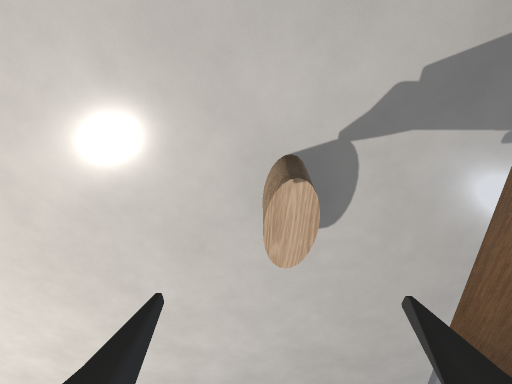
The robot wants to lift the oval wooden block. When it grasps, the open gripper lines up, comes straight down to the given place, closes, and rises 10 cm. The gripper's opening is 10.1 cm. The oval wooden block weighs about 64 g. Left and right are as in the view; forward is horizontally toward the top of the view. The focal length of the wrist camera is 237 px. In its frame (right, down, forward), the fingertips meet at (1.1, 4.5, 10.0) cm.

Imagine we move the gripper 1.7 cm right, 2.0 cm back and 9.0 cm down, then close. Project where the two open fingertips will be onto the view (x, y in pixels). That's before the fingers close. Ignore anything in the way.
(228, 214) and (356, 215)

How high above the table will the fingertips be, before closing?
2.4 cm

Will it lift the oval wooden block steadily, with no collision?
Yes

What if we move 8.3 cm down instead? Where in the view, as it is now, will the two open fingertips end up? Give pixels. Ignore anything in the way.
(203, 196) and (342, 197)

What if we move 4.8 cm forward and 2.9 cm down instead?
(165, 164) and (402, 165)

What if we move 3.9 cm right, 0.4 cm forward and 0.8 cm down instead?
(256, 276) and (487, 278)

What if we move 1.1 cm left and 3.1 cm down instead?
(162, 246) and (351, 247)

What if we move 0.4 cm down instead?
(166, 289) and (398, 292)

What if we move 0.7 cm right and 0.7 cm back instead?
(181, 307) and (413, 310)

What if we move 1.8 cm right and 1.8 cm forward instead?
(201, 266) and (466, 269)

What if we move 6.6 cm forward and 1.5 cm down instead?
(141, 133) and (440, 134)
